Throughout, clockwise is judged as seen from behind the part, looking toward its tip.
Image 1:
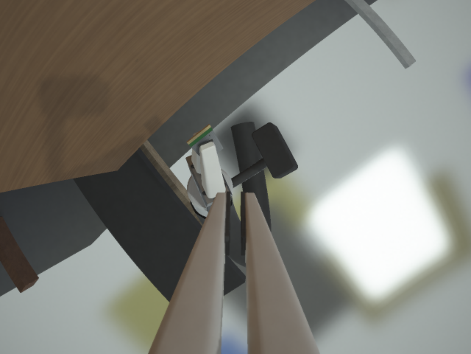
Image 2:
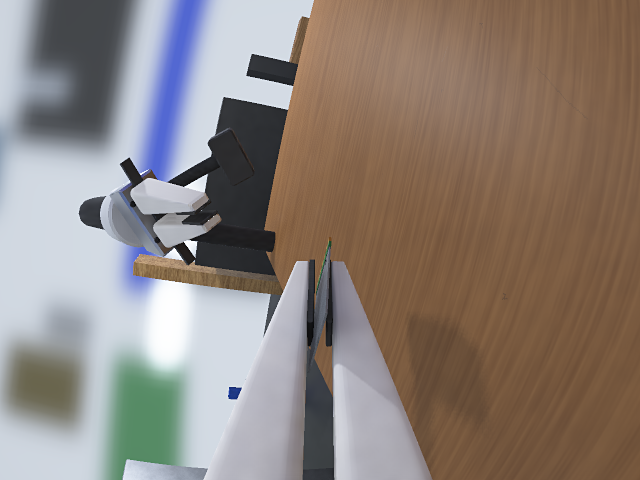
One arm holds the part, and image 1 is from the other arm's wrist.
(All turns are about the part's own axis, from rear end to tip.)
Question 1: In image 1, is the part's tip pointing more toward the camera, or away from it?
Toward
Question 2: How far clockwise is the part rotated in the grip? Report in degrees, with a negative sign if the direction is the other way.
13
